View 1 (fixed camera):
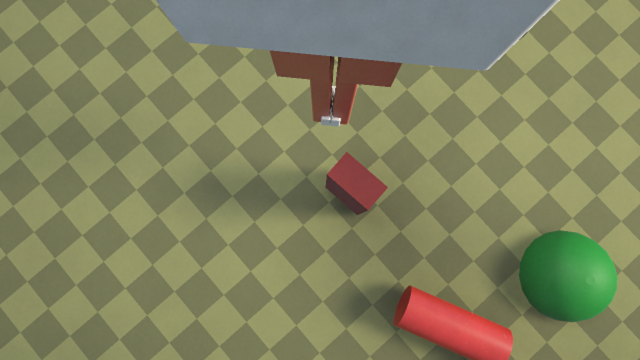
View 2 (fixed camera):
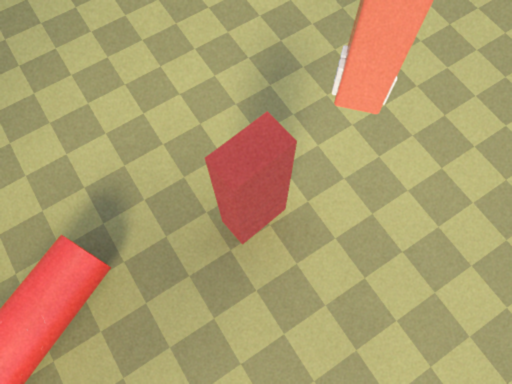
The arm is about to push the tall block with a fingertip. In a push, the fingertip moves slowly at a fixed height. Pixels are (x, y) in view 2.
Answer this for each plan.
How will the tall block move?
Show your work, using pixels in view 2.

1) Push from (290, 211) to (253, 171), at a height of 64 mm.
Center of mass: (252, 188)
The push is 64 mm up, and the edge of the base is 9 mm past the center of mass.
Tipping takes table friction over about 0.1, and most tables have more.
Answer: It starts to tip over.
